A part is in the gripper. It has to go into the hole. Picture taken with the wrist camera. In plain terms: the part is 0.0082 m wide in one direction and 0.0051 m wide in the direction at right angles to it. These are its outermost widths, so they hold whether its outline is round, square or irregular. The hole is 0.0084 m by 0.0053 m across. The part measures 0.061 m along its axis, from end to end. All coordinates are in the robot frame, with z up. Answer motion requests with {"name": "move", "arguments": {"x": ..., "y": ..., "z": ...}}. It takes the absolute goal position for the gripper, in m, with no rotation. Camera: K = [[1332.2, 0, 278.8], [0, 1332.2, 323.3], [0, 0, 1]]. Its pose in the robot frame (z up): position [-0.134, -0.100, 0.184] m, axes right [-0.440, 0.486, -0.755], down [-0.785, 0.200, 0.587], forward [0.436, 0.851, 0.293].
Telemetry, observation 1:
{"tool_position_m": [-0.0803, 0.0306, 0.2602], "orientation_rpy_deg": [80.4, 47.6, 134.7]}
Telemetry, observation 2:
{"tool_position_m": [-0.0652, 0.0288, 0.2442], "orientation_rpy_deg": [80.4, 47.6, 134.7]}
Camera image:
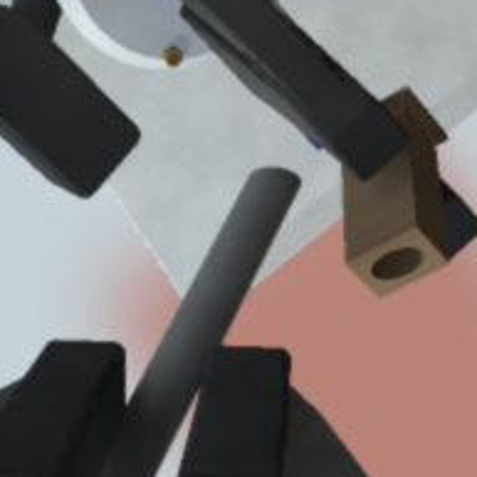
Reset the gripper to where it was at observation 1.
{"name": "move", "arguments": {"x": -0.0803, "y": 0.0306, "z": 0.2602}}

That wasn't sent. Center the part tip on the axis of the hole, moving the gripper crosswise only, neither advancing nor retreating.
{"name": "move", "arguments": {"x": -0.0769, "y": 0.0505, "z": 0.2418}}
